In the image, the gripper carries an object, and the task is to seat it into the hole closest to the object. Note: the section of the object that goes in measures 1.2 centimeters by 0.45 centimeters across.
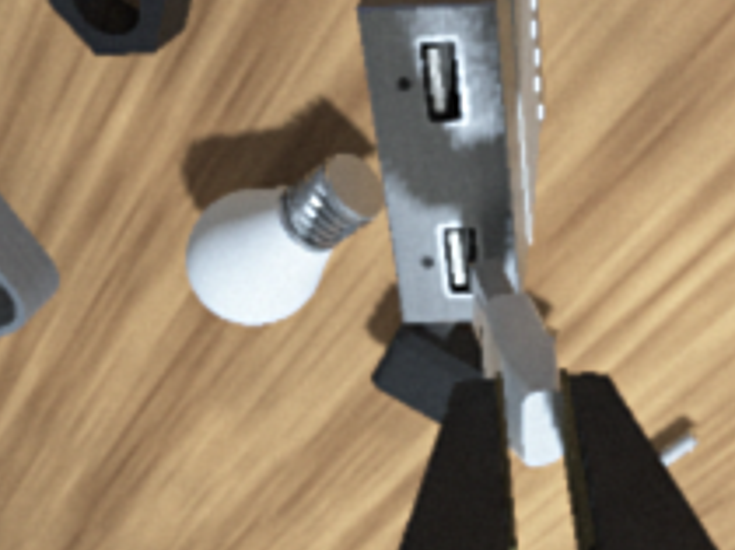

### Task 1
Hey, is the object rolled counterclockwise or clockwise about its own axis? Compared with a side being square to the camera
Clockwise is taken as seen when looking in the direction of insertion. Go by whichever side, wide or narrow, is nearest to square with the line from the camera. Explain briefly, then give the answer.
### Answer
Across its tip, its midline runs from [471, 294] to [500, 289]
Square to the camera, that would run from [472, 297] to [500, 285]
So it's rolled about 16° clockwise
=> Clockwise

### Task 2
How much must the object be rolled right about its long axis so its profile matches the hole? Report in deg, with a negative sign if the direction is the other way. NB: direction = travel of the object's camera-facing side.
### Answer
-3

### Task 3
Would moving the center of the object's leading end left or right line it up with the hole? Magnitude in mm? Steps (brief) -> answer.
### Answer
Tip at [486, 291], hole at [462, 261]
Gap along the axis ≈ 7.7 mm
Pushed straight in, it lands at [490, 261]
Its miss has a component of 27.7 px right
Scale that way ≈ 6.47 px/mm
Offset = 27.7 / 6.47 = 4.3 mm
=> Left, 4.3 mm

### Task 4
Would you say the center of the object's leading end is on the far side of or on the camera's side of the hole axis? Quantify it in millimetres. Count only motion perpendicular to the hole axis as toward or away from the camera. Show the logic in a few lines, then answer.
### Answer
Tip at [486, 291], hole at [462, 261]
Gap along the axis ≈ 7.7 mm
Pushed straight in, it lands at [490, 261]
Its miss has a component of 3.9 px towards the camera
Scale that way ≈ 5.25 px/mm
Offset = 3.9 / 5.25 = 0.7 mm
=> Camera's side, 0.7 mm

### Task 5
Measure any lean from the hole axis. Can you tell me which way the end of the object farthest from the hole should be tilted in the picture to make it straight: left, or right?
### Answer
Left

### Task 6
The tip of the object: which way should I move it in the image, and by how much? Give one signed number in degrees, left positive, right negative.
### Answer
-18°

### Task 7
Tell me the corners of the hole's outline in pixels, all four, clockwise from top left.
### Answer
[441, 227], [475, 226], [481, 293], [449, 294]

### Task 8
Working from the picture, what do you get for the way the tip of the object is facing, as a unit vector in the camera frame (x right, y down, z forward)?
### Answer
[-0.29, -0.49, 0.82]

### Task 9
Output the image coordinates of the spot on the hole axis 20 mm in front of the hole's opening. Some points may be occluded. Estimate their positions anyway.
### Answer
[448, 345]

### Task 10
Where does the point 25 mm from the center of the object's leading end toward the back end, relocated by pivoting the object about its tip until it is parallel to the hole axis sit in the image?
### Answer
[471, 410]
